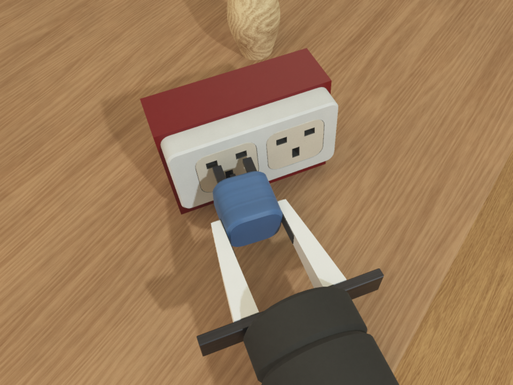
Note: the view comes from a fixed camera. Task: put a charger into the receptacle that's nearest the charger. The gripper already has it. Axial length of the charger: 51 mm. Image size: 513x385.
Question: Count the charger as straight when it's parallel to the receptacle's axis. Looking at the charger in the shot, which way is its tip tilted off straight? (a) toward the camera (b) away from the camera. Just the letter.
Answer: a
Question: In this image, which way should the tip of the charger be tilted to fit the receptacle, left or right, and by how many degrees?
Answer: Left, 3 degrees
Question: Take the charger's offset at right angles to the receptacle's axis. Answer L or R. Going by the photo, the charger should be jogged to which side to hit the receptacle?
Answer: L
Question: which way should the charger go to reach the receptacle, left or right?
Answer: left
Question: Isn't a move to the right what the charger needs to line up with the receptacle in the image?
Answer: No
